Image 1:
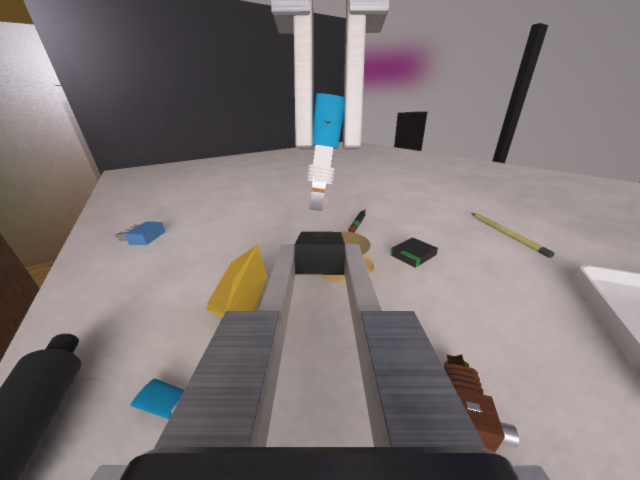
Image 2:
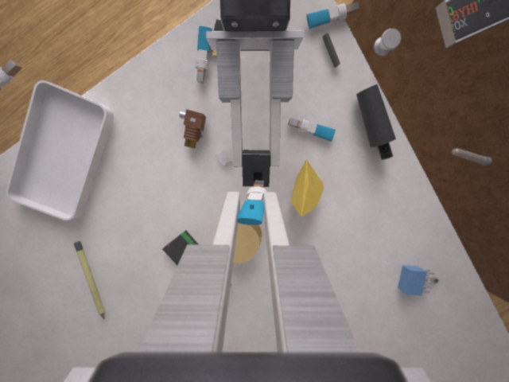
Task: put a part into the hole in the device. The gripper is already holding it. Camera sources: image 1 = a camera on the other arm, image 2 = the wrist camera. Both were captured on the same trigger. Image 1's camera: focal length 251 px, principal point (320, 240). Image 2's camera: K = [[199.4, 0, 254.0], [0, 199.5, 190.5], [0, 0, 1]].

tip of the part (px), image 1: (315, 209)
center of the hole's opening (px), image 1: (317, 234)
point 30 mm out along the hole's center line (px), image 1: (318, 188)
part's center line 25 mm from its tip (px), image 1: (321, 170)
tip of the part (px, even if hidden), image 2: (259, 184)
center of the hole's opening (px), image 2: (257, 176)
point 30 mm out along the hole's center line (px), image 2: (258, 187)
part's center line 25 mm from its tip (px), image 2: (256, 195)
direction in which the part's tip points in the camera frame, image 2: [0.13, -0.40, 0.91]
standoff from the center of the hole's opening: 16 mm
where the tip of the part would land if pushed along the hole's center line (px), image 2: (259, 178)
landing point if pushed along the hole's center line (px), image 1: (315, 234)
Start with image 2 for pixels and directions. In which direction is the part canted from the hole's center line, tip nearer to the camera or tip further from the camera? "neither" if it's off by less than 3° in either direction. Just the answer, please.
neither
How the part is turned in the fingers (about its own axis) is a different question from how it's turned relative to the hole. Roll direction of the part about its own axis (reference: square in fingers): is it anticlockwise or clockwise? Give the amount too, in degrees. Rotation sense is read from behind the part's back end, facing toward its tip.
Hard to tell from this view: somewhere between 5° clockwise and 27° anticlockwise. A closer look or another angle would help.
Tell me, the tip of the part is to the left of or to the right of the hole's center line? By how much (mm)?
1 mm right
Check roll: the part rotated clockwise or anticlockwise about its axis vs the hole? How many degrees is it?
Can't tell exactly from this view: somewhere between 9° clockwise and 23° anticlockwise. A closer look or another angle would help.
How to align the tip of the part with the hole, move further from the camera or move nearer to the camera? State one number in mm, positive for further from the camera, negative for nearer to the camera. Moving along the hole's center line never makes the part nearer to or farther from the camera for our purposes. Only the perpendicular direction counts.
-2
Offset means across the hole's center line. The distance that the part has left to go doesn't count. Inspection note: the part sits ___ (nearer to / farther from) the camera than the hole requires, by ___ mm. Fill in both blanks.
Farther from, 2 mm
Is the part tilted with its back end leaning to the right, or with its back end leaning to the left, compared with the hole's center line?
left
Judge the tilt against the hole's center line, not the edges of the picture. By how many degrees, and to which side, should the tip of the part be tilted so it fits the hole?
8° to the left
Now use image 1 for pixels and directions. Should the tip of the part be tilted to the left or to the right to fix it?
The tip should be tilted to the right.
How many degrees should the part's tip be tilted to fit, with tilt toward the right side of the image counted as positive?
8°
